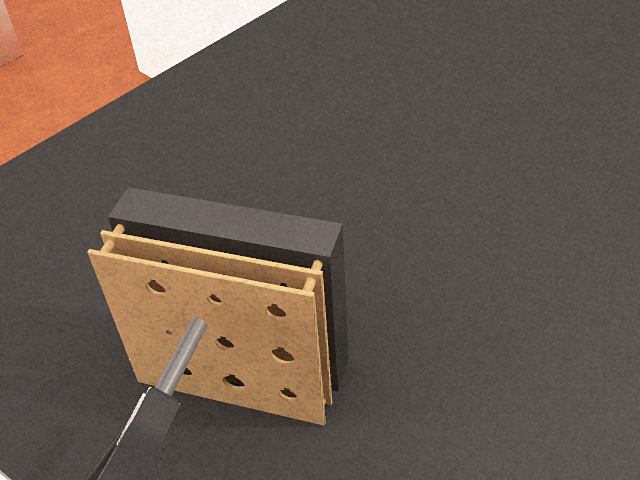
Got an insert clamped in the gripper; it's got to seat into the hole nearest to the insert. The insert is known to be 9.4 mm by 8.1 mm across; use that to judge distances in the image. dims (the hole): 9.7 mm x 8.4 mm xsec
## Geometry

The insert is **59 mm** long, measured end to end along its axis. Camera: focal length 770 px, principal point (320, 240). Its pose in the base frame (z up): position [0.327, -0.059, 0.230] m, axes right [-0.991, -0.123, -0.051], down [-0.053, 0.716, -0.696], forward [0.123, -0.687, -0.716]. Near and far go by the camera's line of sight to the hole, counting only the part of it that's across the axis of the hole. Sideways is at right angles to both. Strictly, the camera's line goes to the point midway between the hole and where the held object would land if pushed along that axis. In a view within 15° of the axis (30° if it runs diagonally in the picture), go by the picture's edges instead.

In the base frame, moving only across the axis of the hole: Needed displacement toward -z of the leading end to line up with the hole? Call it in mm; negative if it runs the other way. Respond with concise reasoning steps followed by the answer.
Move to the right ≈ 1.5 mm, along [-0.90, 0.15, -0.42]
Move further from the camera ≈ -0.6 mm, along [0.41, -0.07, -0.91]
z: 1.5 × -0.42 + -0.6 × -0.91 = -0.1 mm
Answer: 0.1

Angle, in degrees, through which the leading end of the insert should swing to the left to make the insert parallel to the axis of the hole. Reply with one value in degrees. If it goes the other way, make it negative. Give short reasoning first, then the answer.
Leading end at (200, 323)
30 mm back along its center line: (175, 370)
If it were straight, that would be at (176, 369)
The difference has a component of 1.1 px to the left
At about 2.03 px/mm, that's 1.1 / 2.03 = 0.5 mm
Its tail end leans asin(0.5 / 30) = 1° that way, so its leading end points to the right
Answer: 1

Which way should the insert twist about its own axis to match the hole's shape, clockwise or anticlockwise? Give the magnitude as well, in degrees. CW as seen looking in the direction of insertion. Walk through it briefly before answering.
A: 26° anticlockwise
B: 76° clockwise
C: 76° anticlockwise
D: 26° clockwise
Across its leading end, its midline runs from (195, 317) to (205, 329)
Matched to the hole, that would run from (198, 317) to (201, 328)
So it's rolled about 26° anticlockwise
Answer: D

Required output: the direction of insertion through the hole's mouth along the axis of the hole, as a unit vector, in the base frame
[-0.16, -0.99, 0.00]

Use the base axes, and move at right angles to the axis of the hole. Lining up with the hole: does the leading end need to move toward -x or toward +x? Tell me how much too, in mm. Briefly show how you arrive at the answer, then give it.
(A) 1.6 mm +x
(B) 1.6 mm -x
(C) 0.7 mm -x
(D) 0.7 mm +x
Move to the right ≈ 1.5 mm, along [-0.90, 0.15, -0.42]
Move further from the camera ≈ -0.6 mm, along [0.41, -0.07, -0.91]
x: 1.5 × -0.9 + -0.6 × 0.41 = -1.6 mm
Answer: B

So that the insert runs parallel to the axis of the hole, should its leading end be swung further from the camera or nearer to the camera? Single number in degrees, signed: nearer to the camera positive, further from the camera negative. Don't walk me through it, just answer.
-2

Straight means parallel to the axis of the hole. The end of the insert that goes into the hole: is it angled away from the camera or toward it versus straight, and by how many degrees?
Toward the camera, 2°

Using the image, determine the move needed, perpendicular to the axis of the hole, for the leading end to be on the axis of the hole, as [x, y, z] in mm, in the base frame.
[-1.5, 0.3, -0.1]
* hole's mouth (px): (214, 301)
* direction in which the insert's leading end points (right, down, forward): [0.31, -0.71, 0.63]
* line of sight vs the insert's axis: 60°
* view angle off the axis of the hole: 56°
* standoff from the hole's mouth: 15.9 mm
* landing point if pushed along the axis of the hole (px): (211, 300)
